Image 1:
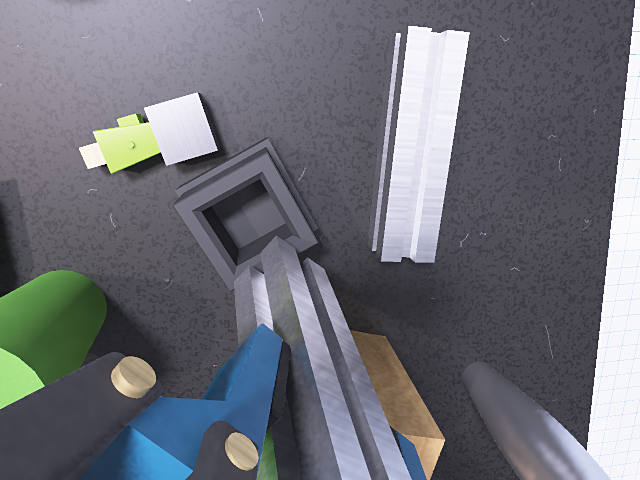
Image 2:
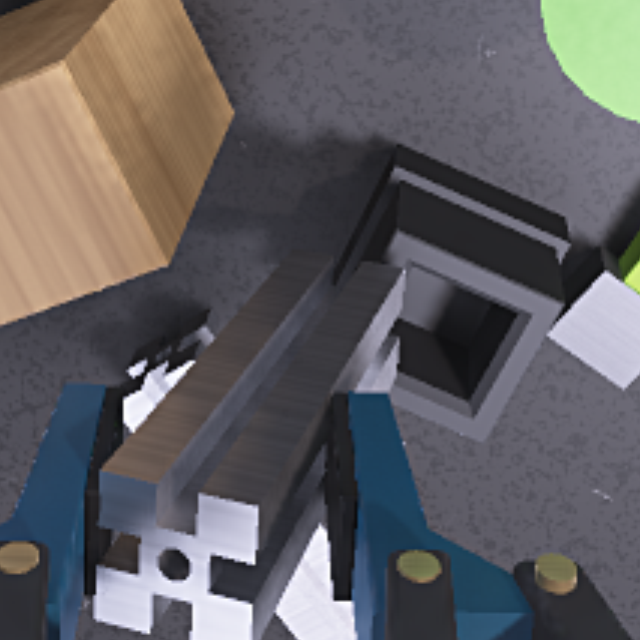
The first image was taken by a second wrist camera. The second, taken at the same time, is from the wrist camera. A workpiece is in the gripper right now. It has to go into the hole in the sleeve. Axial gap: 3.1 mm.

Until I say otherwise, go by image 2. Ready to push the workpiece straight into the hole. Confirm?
No. Tilt the workpiece's back end 11° right and 6° away from the camera, pivoting on its tip. Turn it 21° clockwise, as seen from its back end. Move the workpiece 17 mm right and 6 mm away from the camera. Then guide it straight in.
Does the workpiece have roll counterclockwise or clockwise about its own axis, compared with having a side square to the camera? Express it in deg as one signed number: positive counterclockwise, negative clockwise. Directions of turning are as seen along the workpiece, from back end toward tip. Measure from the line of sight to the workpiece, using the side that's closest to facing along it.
27
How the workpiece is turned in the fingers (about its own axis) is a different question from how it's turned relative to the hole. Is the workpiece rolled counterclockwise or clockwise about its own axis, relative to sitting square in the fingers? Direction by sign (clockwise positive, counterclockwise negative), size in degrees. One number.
1
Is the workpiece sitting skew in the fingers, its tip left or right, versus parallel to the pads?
Right
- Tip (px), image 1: x=279, y=275
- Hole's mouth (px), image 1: x=247, y=225
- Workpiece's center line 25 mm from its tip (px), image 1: x=292, y=327
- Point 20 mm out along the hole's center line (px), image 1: x=246, y=244
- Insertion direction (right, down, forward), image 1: [-0.14, -0.28, 0.95]
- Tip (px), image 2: x=344, y=312
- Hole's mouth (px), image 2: x=441, y=340
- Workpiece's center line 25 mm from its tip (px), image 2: x=302, y=374
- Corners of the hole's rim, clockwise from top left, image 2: x=412, y=271, x=519, y=318, x=468, y=408, x=365, y=362
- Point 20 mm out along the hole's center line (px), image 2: x=440, y=407
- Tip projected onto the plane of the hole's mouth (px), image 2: x=346, y=303
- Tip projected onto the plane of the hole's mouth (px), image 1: x=279, y=271
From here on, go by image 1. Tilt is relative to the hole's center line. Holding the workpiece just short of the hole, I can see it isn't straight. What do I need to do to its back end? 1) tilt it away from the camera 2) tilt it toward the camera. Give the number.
2
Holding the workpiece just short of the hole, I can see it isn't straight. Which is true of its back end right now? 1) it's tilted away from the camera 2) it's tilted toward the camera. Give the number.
1
